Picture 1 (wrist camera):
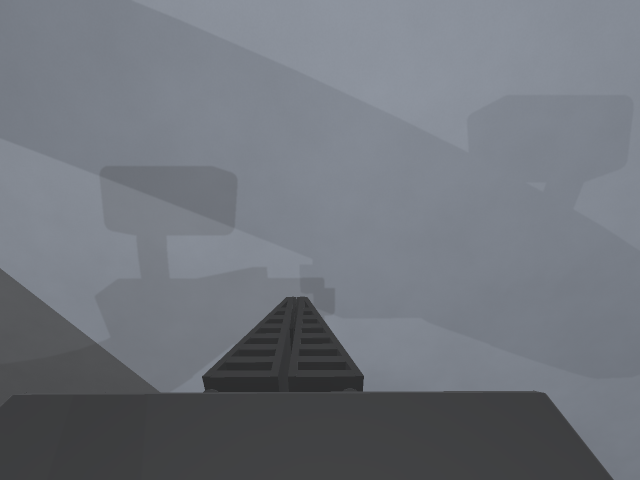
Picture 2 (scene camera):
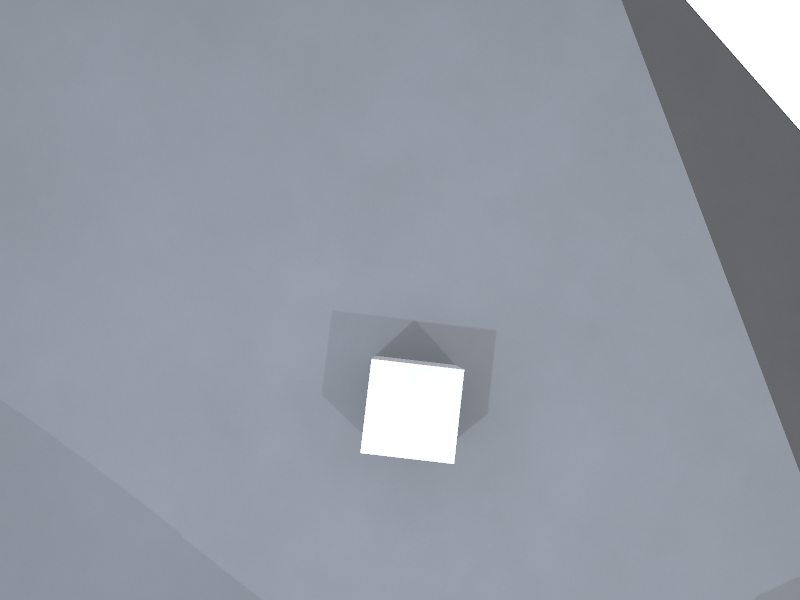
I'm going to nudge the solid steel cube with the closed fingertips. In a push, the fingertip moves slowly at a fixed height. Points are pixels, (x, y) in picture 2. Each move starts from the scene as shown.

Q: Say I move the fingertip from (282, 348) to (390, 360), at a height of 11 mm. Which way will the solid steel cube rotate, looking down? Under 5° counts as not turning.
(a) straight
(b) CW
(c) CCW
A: b

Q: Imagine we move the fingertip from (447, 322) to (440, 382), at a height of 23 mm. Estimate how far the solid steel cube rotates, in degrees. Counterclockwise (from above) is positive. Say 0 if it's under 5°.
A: -14
